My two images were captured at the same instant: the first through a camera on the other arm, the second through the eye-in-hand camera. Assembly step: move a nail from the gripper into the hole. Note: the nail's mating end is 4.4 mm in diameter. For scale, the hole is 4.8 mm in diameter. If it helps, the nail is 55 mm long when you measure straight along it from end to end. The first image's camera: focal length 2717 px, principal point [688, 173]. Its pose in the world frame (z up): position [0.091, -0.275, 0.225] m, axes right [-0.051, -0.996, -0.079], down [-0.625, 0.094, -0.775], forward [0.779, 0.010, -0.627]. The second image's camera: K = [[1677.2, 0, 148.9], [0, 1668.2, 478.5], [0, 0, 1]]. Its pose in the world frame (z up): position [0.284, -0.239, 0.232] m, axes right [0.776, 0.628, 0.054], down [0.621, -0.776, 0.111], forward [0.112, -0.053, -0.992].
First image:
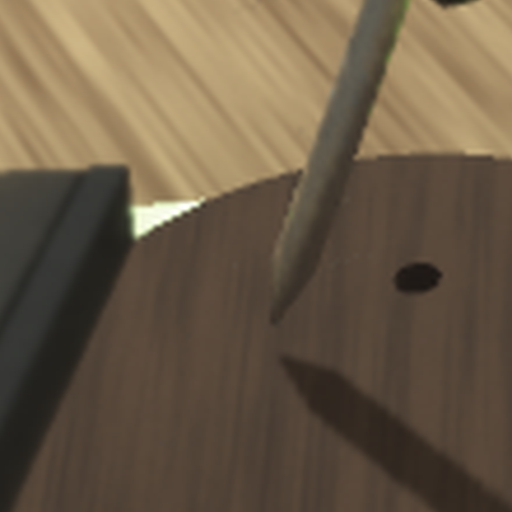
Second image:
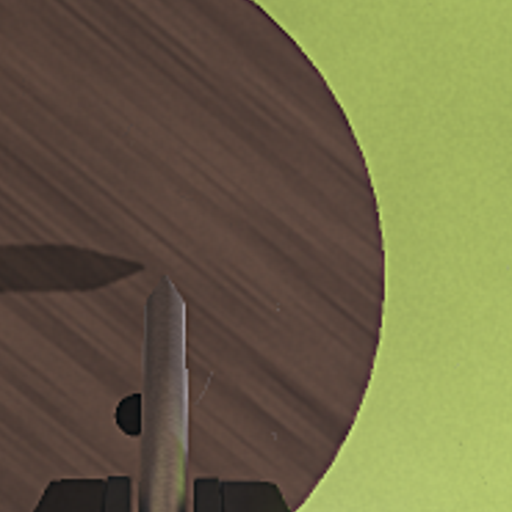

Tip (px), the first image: [273, 324]
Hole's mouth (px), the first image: [417, 278]
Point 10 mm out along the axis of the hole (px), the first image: [403, 201]
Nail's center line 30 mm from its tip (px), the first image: [369, 49]
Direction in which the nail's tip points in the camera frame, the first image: [-0.35, 0.88, 0.33]
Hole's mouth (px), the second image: [137, 415]
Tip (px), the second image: [165, 277]
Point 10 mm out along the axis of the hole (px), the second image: [141, 422]
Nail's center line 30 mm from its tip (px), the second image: [163, 438]
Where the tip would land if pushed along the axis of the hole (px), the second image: [163, 277]
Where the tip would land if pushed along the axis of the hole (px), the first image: [277, 340]
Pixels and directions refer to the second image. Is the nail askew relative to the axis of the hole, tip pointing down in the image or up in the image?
Up
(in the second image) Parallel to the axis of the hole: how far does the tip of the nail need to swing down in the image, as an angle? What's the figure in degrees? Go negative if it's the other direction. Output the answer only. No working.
31
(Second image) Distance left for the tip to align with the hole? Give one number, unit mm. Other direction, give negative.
3.0
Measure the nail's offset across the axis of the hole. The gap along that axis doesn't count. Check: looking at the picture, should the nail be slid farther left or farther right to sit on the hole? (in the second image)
Farther left
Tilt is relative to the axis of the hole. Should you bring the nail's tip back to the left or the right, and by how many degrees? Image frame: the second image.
The left, 3°
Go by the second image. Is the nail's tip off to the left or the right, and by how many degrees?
The right, 3°
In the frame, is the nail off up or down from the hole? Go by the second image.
up
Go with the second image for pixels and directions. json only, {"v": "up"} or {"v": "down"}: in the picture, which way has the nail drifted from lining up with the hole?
{"v": "up"}
